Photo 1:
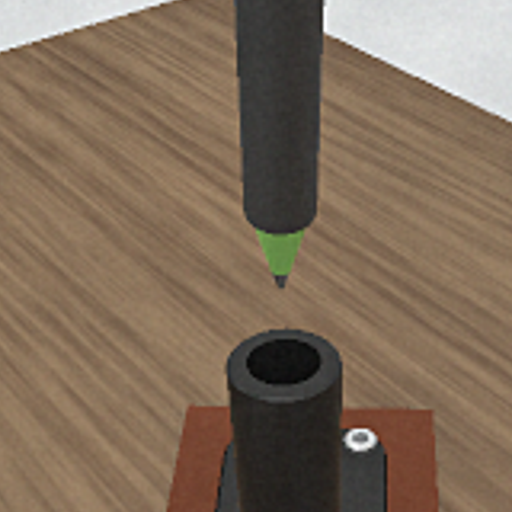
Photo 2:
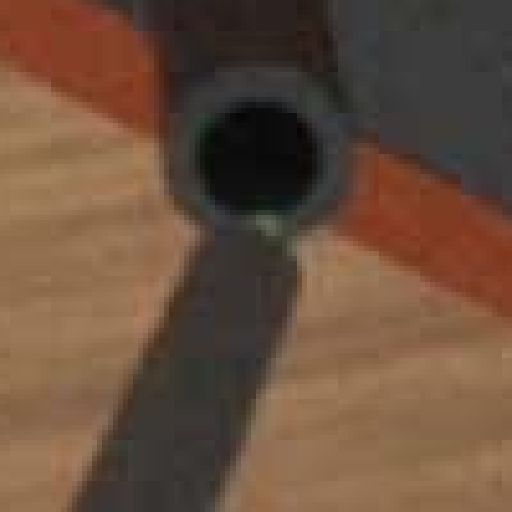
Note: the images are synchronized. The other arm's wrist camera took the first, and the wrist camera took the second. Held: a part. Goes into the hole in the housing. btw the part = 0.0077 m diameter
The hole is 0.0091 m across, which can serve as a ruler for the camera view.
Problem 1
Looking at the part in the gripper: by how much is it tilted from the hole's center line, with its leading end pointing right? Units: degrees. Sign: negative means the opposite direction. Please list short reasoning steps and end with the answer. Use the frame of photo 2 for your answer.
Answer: Leading end at (267, 219)
30 mm back along its center line: (197, 384)
If it were straight, that would be at (295, 414)
The difference has a component of 92.4 px left
At about 16.55 px/mm, that's 92.4 / 16.55 = 5.6 mm
Its rear end leans asin(5.6 / 30) = 11° that way, so its leading end points right
=> 11
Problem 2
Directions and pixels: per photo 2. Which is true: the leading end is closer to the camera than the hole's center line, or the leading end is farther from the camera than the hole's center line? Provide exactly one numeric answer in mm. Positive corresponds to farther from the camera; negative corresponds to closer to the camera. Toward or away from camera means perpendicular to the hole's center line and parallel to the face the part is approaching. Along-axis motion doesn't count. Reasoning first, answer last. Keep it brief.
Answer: Photo 2: leading end at (267, 219), hole at (259, 159)
Photo 1: leading end at (280, 286), hole at (283, 361)
Let g be the gap along the axis, d the offset away from photo 2's camera, and s the offset to the right in photo 2
s ≈ 0.0 mm
In photo 2 it looks 4.1 mm out along the axis: 0.38 g + 0.93 d = 4.1
In photo 1 it looks 8.5 mm out along the axis: 0.79 g + 0.32 d + 0.53 s = 8.5
Solving: g = 10.8 mm, d = 0.0 mm
=> 0.0
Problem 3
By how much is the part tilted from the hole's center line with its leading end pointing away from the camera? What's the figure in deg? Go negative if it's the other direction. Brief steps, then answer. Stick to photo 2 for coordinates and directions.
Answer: Leading end at (267, 219)
30 mm back along its center line: (197, 384)
If it were straight, that would be at (295, 414)
The difference has a component of 37.4 px closer to the camera
At about 15.16 px/mm, that's 37.4 / 15.16 = 2.5 mm
Its rear end leans asin(2.5 / 30) = 5° that way, so its leading end points farther from the camera
=> 5
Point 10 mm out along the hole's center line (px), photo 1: (280, 292)
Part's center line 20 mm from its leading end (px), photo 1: (279, 139)
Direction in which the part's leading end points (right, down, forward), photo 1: [0.00, 0.54, 0.84]
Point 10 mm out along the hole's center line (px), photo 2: (266, 214)
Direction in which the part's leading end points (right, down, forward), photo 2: [0.20, -0.20, 0.96]
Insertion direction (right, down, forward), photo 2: [0.00, -0.26, 0.97]
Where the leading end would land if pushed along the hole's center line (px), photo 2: (259, 160)
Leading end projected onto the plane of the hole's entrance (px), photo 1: (284, 361)
